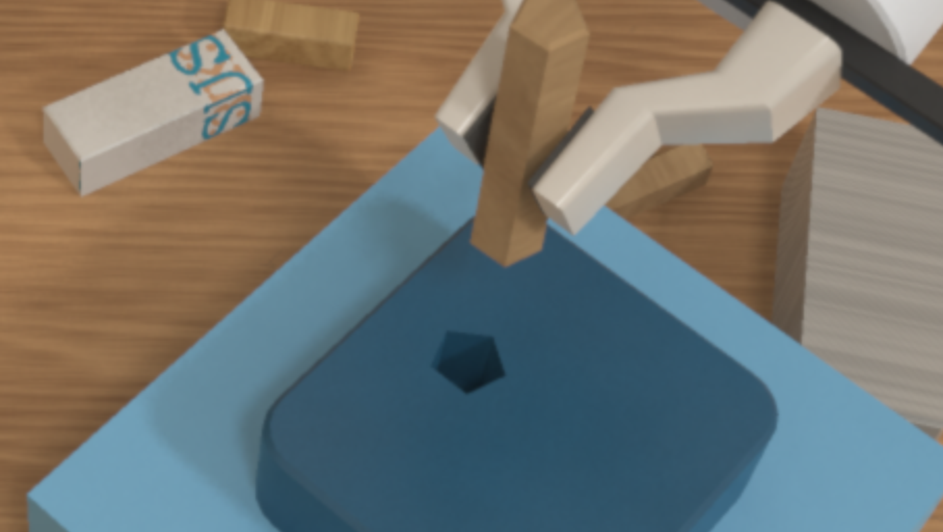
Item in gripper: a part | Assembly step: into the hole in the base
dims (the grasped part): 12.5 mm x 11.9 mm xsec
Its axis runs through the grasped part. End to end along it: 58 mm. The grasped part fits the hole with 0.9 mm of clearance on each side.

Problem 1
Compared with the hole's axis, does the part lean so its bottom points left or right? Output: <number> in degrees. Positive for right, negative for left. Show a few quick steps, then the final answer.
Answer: Bottom at [505, 240]
50 mm back along its center line: [543, 52]
If it were straight, that would be at [554, 61]
The difference has a component of 13.2 px left
At about 6.36 px/mm, that's 13.2 / 6.36 = 2.1 mm
Its tail end leans asin(2.1 / 50) = 2° that way, so its bottom points right
Answer: 2
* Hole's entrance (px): [468, 360]
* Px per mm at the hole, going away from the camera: 4.4
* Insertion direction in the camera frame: [-0.04, 0.60, 0.80]
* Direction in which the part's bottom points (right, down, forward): [0.00, 0.63, 0.78]
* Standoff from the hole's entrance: 41.0 mm
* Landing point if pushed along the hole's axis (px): [472, 360]
